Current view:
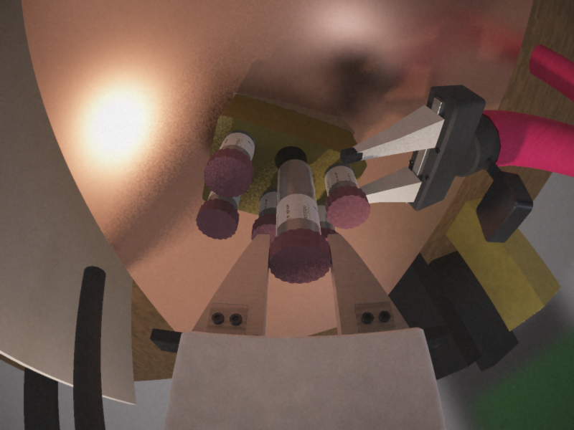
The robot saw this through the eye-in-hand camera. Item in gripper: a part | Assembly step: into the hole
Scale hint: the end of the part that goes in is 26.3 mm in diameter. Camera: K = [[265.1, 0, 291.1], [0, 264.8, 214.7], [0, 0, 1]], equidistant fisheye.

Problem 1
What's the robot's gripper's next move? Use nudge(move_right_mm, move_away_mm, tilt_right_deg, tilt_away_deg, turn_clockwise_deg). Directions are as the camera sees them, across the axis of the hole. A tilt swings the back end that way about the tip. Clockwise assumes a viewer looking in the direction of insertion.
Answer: nudge(-3.0, -0.8, -1, -1, 0)

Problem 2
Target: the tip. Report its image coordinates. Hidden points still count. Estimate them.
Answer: (294, 173)

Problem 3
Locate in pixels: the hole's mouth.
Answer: (290, 160)

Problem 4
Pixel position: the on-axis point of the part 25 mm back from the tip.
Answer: (296, 192)

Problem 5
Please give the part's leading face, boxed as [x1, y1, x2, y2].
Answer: [279, 160, 310, 185]

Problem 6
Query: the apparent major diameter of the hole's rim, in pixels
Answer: 32 px

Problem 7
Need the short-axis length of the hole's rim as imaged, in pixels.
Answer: 28 px

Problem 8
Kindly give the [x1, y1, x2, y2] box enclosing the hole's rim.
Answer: [274, 146, 307, 174]

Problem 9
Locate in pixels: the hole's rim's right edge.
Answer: (307, 160)

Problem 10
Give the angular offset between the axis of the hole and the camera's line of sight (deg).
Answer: 29 degrees

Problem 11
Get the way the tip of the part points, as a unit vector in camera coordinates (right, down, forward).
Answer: [-0.02, -0.66, 0.75]

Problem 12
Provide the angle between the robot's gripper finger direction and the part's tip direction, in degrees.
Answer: 1 degree

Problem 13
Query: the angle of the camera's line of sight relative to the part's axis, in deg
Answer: 32 degrees

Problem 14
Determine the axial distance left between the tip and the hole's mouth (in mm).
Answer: 19.3 mm

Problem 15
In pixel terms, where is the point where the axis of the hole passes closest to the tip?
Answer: (290, 172)

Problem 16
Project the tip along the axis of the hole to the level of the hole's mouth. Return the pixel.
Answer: (294, 161)
